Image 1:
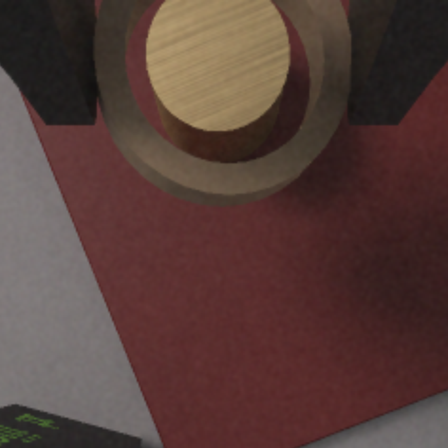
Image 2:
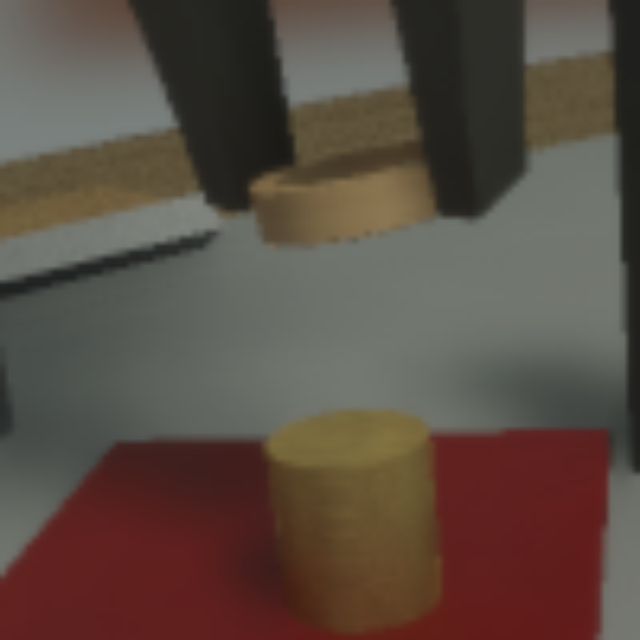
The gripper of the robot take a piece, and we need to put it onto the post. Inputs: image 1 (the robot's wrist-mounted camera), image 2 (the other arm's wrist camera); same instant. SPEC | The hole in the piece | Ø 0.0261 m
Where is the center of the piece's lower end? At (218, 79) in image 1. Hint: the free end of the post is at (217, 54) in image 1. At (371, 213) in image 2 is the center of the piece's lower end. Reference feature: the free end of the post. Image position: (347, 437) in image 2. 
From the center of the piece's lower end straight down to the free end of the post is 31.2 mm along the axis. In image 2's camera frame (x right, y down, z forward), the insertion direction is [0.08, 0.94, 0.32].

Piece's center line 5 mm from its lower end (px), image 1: (222, 66)
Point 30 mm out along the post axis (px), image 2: (327, 242)
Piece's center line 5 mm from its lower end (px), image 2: (364, 181)
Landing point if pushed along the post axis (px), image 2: (389, 408)
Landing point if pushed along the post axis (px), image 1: (219, 134)
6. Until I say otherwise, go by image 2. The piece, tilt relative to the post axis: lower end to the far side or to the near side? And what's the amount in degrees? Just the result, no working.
Near side, 2°
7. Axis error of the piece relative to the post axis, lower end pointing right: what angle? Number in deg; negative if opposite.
+8
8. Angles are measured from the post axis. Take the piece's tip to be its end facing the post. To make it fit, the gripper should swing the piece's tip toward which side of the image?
Left
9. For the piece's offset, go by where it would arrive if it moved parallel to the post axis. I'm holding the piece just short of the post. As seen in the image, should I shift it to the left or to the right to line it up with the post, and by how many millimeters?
To the left, 6.8 mm
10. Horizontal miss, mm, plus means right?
6.8 mm
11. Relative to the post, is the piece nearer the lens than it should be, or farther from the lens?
Farther
